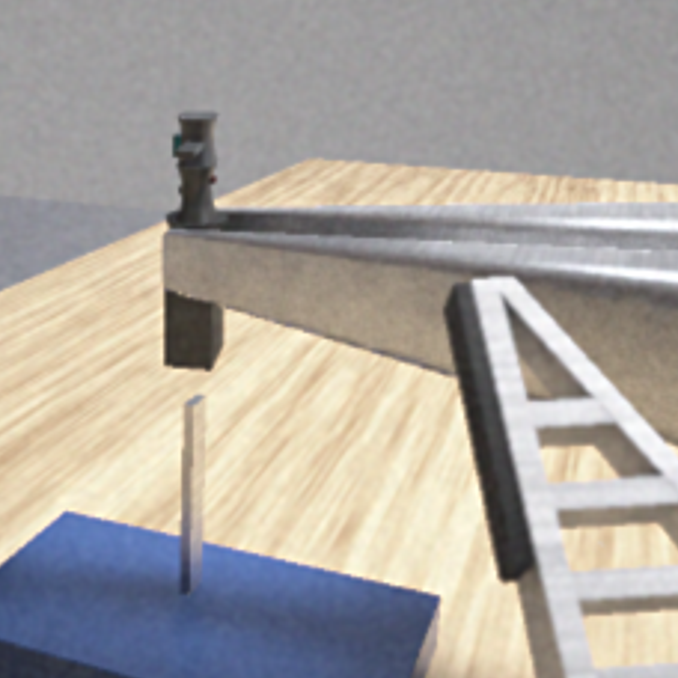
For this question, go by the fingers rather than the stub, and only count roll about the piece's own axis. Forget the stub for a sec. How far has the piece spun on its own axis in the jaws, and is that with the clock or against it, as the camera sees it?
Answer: 11.5 degrees against the clock
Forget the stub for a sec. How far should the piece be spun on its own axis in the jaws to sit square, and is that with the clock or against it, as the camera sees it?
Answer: 11.5 degrees with the clock
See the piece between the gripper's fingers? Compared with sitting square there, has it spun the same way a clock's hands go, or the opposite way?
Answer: It has spun the opposite way to a clock's hands, by 11.5°.
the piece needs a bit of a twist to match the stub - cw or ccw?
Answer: cw
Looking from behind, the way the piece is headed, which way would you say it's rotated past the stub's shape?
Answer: Counterclockwise.
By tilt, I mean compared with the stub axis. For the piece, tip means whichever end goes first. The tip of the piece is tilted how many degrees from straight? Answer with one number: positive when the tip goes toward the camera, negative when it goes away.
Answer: -3.9°
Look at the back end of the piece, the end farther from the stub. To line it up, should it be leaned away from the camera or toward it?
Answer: Away
